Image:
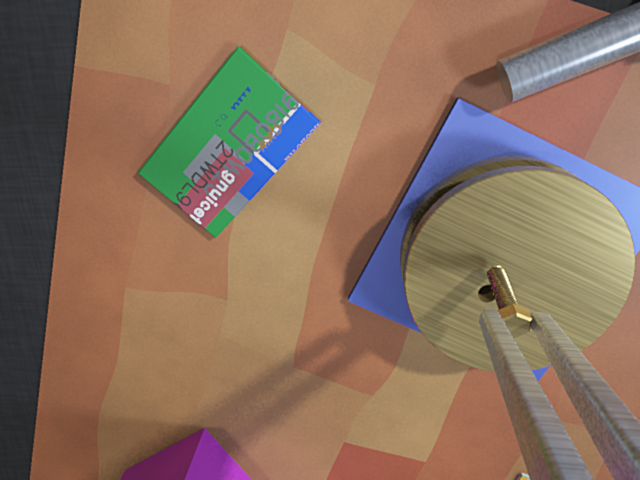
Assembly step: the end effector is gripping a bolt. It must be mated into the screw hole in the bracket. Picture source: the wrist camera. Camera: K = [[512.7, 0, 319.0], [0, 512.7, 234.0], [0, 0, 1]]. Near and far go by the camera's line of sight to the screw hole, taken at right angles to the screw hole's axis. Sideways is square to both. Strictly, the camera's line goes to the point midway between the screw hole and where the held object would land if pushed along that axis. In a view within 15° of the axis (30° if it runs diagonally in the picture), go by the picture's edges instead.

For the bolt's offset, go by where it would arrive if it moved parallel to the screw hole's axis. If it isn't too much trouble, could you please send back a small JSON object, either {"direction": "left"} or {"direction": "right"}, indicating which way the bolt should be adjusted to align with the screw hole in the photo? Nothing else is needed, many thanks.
{"direction": "left"}

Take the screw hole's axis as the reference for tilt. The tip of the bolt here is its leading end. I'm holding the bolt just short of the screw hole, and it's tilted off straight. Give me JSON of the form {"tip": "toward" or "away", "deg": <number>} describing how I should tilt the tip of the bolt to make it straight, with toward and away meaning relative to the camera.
{"tip": "away", "deg": 13}

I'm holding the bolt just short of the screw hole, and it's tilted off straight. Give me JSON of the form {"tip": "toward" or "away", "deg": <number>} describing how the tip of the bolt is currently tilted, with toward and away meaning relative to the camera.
{"tip": "toward", "deg": 13}

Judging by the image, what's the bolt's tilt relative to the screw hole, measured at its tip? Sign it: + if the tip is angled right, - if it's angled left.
7°

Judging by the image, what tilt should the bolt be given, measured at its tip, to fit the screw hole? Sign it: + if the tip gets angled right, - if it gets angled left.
-7°

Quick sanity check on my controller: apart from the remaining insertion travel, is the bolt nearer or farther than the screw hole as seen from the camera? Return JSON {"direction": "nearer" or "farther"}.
{"direction": "nearer"}
